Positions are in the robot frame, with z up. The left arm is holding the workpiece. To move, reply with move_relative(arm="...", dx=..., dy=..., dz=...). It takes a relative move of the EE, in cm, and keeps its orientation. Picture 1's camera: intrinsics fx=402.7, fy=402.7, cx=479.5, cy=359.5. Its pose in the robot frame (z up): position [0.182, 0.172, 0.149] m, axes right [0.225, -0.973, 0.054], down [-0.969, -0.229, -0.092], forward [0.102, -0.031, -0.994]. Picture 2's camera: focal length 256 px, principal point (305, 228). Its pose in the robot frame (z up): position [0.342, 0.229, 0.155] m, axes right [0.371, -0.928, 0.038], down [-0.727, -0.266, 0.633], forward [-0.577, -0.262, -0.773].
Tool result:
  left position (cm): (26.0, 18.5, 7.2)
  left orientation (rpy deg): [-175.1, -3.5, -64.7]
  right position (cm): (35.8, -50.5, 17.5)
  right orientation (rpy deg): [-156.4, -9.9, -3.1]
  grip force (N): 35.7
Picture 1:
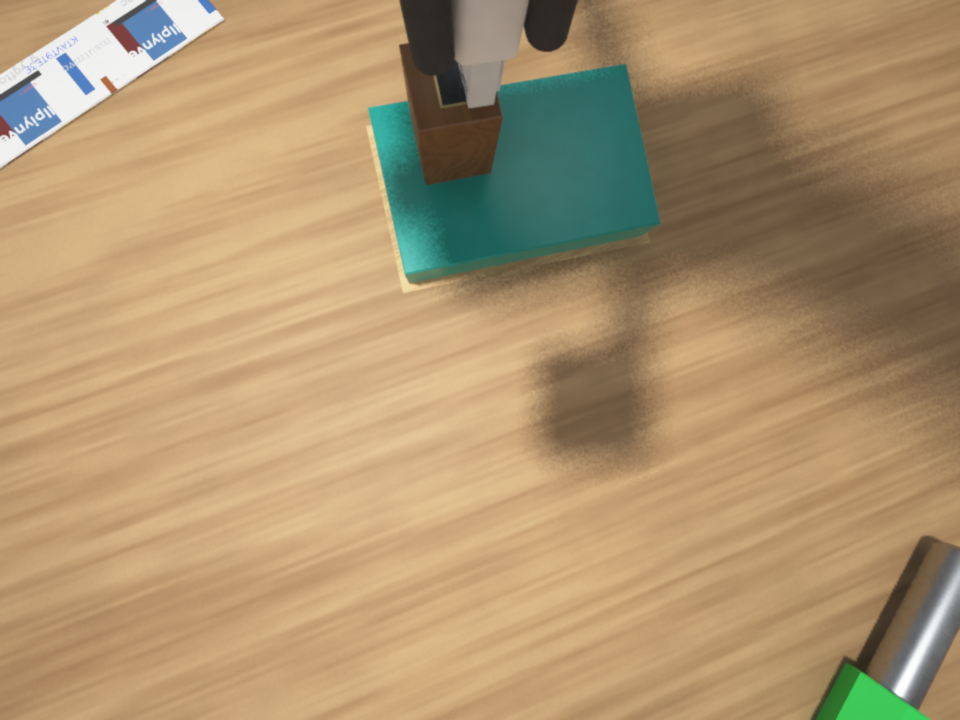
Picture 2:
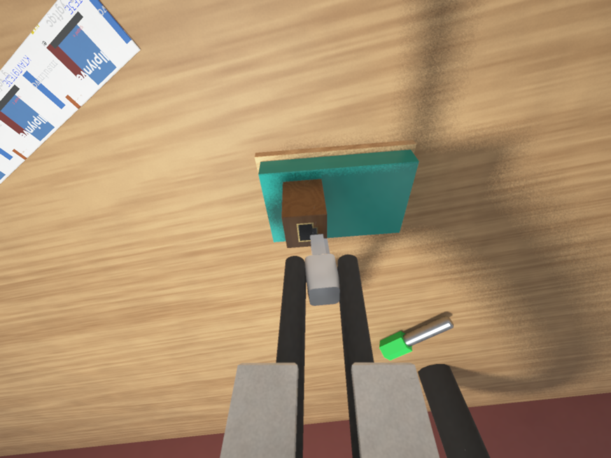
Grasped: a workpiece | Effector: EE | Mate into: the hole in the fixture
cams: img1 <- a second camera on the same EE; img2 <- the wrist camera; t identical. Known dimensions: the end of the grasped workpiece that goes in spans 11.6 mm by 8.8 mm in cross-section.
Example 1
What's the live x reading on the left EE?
26.0 cm
